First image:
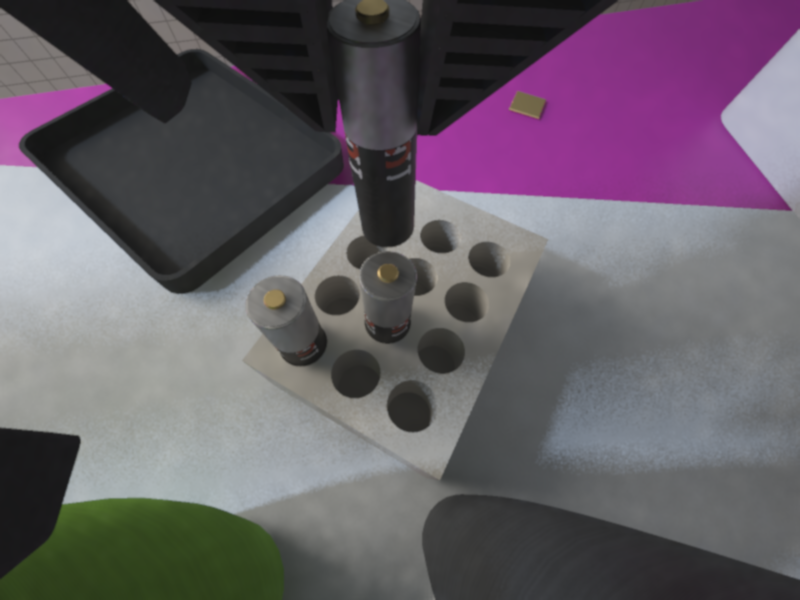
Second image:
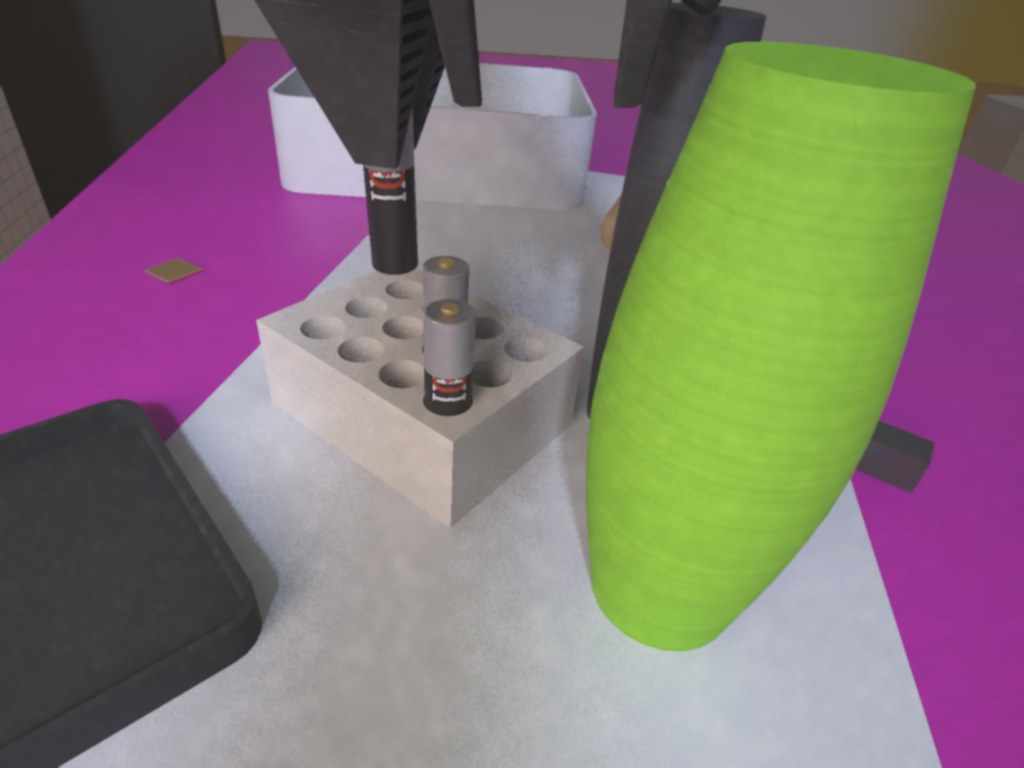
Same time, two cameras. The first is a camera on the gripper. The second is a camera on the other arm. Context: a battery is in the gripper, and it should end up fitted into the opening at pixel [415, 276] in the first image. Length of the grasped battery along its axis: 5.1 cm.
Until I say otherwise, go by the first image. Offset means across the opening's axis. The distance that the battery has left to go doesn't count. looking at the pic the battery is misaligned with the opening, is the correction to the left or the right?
to the right
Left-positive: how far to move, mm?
-9.6 mm
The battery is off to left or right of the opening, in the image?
Left
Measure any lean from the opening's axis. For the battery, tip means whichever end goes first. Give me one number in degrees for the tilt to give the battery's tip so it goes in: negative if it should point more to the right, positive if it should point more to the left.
+2.9°
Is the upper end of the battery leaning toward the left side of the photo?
Yes
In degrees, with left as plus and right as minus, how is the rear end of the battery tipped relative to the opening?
+2.9°
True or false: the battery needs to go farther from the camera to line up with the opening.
True
